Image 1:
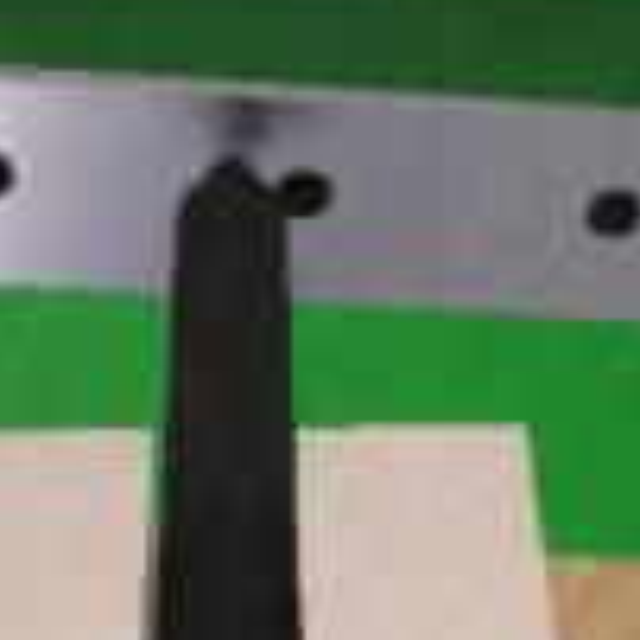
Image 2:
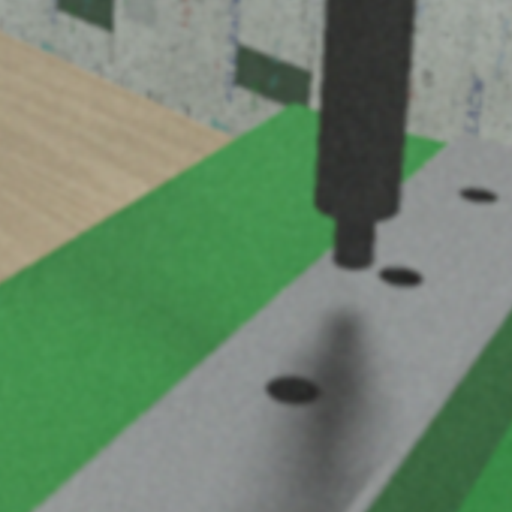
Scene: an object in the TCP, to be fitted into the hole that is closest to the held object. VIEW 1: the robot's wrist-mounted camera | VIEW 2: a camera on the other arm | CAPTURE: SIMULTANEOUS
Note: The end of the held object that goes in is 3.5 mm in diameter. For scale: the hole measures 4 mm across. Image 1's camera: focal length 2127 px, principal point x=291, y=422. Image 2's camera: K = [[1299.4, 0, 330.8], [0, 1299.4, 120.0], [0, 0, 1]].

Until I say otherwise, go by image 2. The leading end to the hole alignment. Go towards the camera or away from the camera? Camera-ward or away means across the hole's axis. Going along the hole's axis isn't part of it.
Away

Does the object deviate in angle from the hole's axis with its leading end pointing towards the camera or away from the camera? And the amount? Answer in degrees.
0 deg

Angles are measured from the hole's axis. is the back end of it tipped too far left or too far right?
left
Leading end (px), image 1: x=232, y=179
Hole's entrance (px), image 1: x=302, y=194
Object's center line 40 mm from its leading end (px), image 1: x=227, y=597
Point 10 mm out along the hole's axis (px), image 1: x=306, y=284
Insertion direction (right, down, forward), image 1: [-0.02, -0.65, 0.76]
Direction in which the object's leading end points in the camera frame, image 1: [-0.02, -0.62, 0.79]
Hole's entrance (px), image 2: x=400, y=276
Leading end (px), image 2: x=352, y=262
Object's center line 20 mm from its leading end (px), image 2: x=368, y=30
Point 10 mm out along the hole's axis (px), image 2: x=414, y=170
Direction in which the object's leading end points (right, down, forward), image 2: [-0.06, 0.94, 0.34]
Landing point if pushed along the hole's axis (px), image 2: x=349, y=290
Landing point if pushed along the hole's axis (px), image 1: x=232, y=155
